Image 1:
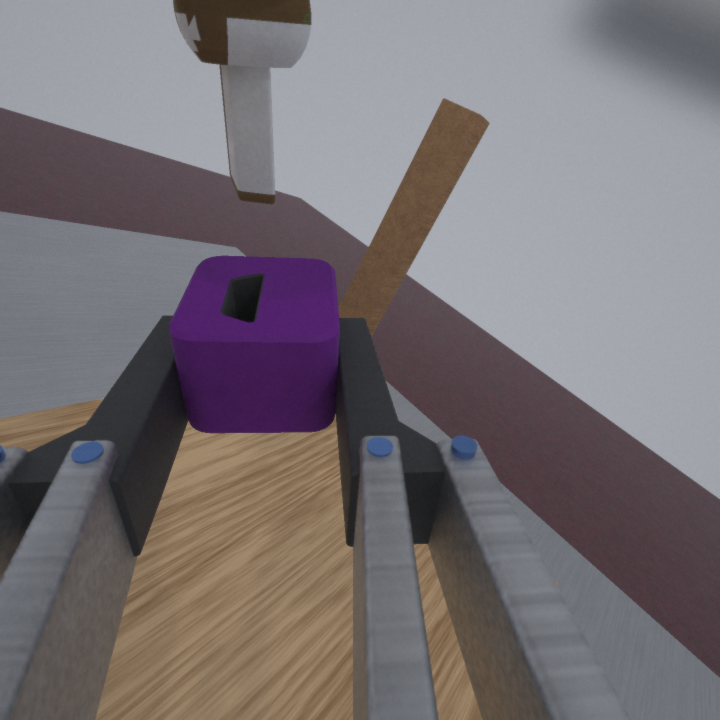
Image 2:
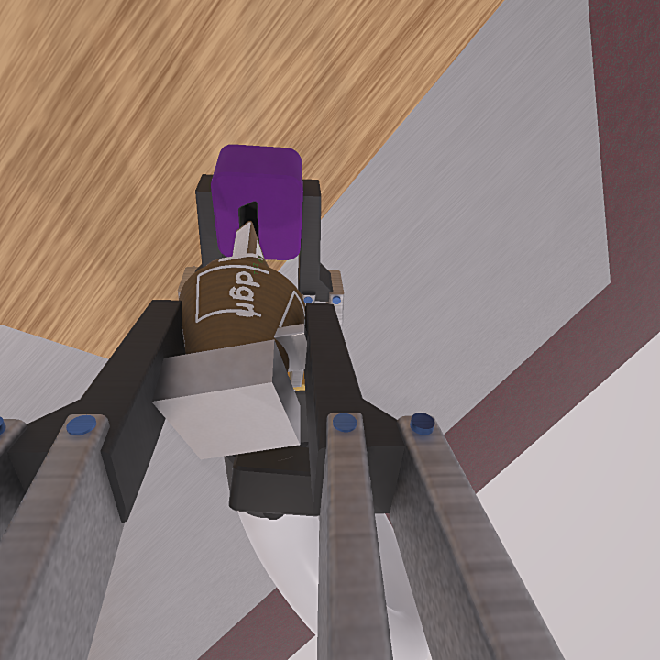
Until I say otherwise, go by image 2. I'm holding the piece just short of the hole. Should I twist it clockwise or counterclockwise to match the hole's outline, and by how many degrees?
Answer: Clockwise, 15 degrees.

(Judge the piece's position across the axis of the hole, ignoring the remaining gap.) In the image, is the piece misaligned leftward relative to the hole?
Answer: No

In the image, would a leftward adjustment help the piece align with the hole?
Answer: Yes

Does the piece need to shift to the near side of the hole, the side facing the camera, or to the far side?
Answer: far

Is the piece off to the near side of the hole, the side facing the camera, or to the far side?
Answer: near
